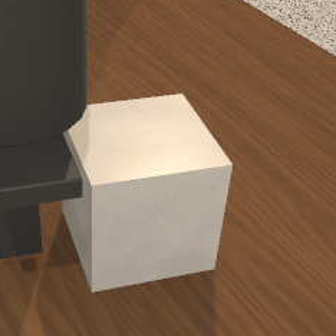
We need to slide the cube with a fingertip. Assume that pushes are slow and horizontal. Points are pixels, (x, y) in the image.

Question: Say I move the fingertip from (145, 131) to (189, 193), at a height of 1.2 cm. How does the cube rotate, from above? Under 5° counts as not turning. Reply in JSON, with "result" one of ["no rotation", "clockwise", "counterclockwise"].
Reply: {"result": "clockwise"}

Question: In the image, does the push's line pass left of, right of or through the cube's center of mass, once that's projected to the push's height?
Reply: Right of it

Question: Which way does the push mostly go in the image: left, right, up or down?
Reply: down
